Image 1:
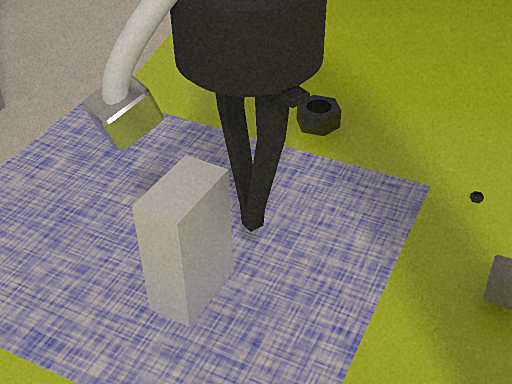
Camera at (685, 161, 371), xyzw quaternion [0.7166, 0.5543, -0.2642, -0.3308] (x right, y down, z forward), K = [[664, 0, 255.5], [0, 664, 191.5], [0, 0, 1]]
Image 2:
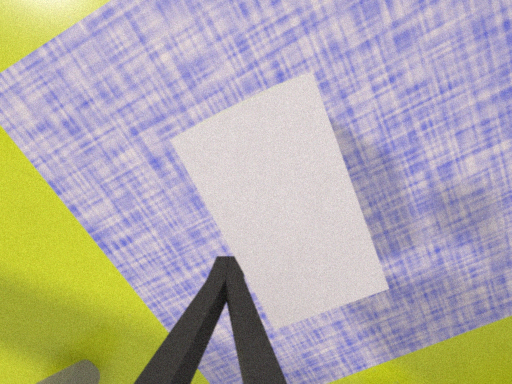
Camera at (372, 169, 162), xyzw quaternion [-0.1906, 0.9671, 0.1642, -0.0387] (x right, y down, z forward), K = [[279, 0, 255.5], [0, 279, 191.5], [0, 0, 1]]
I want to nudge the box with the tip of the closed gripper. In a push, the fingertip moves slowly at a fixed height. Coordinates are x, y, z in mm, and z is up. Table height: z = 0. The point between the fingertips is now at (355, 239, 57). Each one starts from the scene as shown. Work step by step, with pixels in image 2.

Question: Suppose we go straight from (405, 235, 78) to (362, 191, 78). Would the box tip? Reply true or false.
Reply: Center of mass: (275, 170)
Path: (90, 244) to (256, 176)
The push is 78 mm up, and the edge of the base is 18 mm past the center of mass.
Tipping takes table friction over about 0.2, and most tables have more.
Answer: true

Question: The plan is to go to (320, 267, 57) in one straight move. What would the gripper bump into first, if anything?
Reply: Path of the gripper's tip: (229, 266) to (275, 333)
Height above the table: 57 mm to 57 mm
Nothing is in the way.
Answer: Nothing

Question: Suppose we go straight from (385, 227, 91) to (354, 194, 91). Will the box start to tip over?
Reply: Center of mass: (275, 170)
Path: (139, 269) to (279, 211)
The push is 91 mm up, and the edge of the base is 17 mm past the center of mass.
Tipping takes table friction over about 0.2, and most tables have more.
Answer: Yes

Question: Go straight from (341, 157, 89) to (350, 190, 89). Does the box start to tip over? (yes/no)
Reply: Center of mass: (275, 170)
Path: (384, 99) to (297, 197)
The push is 89 mm up, and the edge of the base is 20 mm past the center of mass.
Tipping takes table friction over about 0.2, and most tables have more.
Answer: yes

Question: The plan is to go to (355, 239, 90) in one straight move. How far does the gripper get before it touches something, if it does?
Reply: Path of the gripper's tip: (229, 266) to (221, 325)
Height above the table: 57 mm to 90 mm
Nothing is in the way.
Answer: All the way
